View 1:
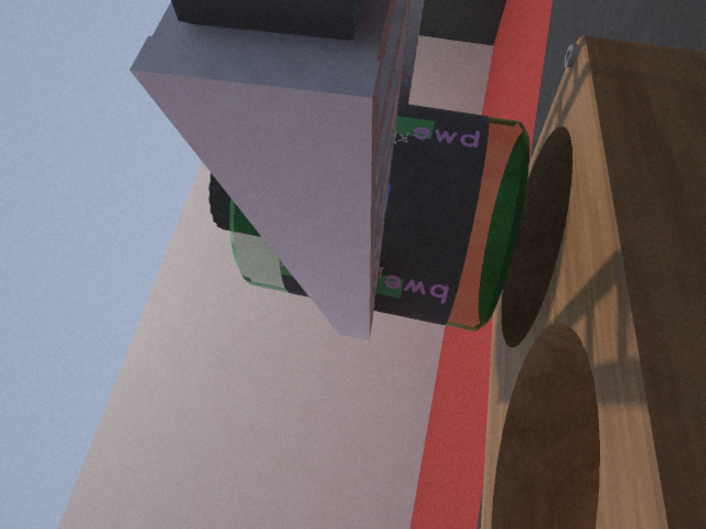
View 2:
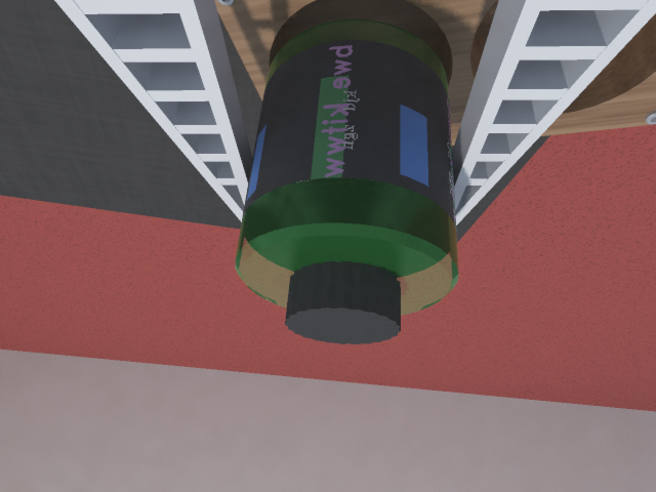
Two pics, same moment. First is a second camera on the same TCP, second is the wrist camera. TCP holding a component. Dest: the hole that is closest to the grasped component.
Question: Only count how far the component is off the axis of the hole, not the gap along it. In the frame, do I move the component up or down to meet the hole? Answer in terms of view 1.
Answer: down

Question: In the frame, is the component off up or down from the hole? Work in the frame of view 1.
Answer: up
